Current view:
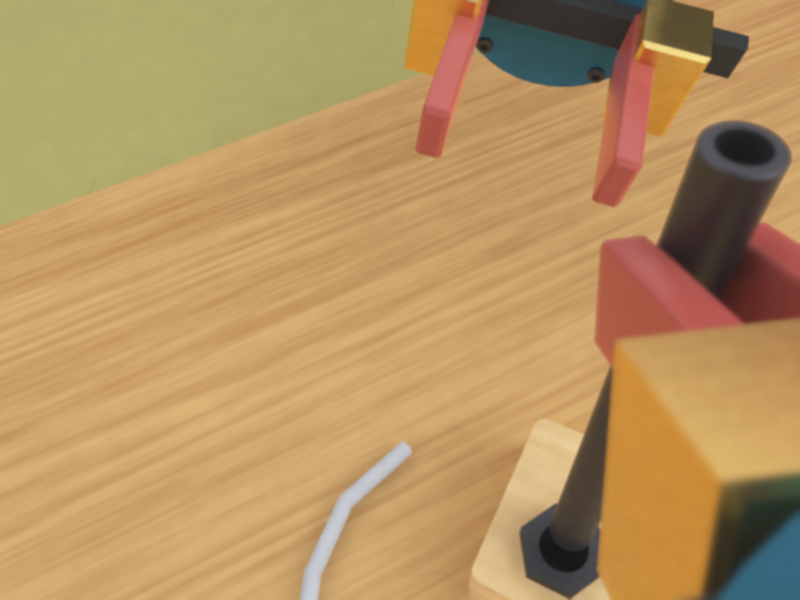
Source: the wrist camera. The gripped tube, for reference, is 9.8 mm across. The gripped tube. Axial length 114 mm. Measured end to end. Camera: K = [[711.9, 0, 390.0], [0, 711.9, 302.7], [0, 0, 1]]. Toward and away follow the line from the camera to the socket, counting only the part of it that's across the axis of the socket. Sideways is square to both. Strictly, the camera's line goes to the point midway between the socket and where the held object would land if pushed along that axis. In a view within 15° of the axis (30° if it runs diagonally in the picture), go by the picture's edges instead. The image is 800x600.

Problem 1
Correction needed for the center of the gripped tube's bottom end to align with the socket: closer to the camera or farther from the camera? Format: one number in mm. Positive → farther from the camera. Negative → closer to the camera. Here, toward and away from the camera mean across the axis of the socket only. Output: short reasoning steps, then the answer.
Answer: Tip at (570, 530), socket at (564, 547)
Gap along the axis ≈ 4.5 mm
Pushed straight in, it lands at (567, 536)
Its miss has a component of 11.1 px farther from the camera
Scale that way ≈ 3.99 px/mm
Offset = 11.1 / 3.99 = 2.8 mm
Answer: -2.8
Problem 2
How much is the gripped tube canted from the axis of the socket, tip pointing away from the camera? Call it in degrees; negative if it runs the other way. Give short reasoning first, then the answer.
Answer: If it were straight, the gripped tube would be seen about 21° from end-on
It's seen about 23° from end-on
Its upper end leans 23 - 21 = 2° farther from the camera, so its tip points closer to the camera
Answer: -2
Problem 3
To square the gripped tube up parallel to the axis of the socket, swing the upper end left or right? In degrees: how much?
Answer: Right, 1°
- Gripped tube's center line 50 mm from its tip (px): (617, 427)
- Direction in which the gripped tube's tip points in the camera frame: [0.03, 0.62, 0.79]
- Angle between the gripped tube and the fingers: 66°
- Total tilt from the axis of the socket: 2°
